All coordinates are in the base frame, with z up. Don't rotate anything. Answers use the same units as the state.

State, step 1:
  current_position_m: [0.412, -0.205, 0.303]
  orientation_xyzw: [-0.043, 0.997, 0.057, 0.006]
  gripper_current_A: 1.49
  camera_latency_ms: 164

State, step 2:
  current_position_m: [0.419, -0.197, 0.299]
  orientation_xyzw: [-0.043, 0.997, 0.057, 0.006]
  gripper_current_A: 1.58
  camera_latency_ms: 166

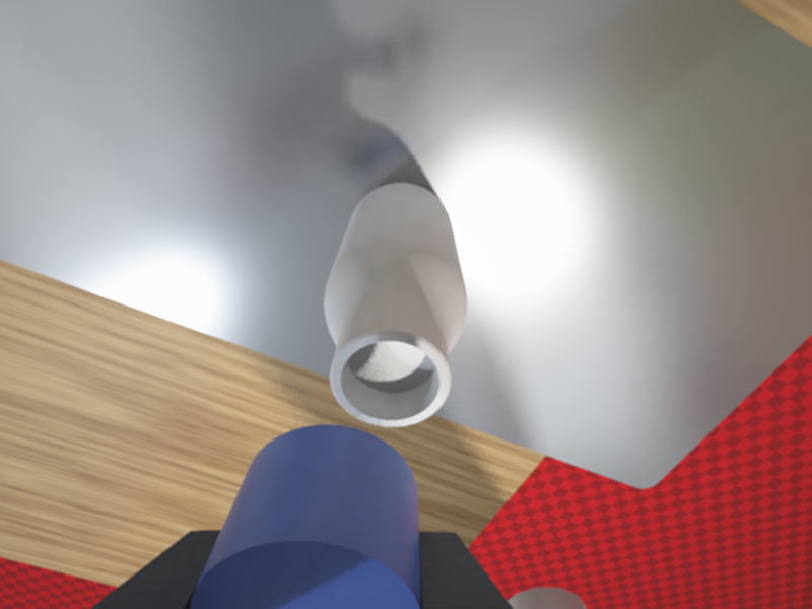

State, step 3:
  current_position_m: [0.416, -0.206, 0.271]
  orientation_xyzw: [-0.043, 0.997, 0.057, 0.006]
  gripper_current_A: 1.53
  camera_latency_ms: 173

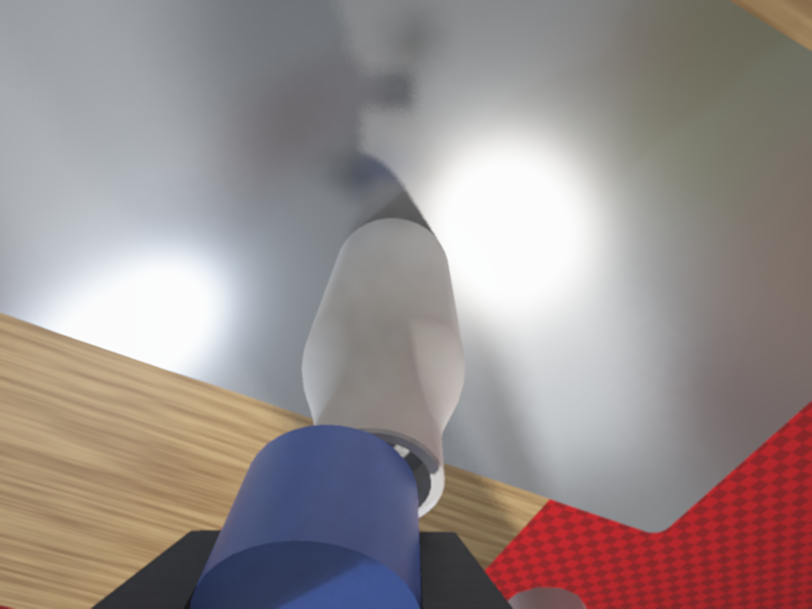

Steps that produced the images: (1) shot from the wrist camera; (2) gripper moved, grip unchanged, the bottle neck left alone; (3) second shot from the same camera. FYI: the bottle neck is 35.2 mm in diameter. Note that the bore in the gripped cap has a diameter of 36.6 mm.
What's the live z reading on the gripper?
0.271 m
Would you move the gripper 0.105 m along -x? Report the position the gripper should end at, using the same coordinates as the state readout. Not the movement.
[0.311, -0.206, 0.271]
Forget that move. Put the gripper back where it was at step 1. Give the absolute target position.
[0.412, -0.205, 0.303]
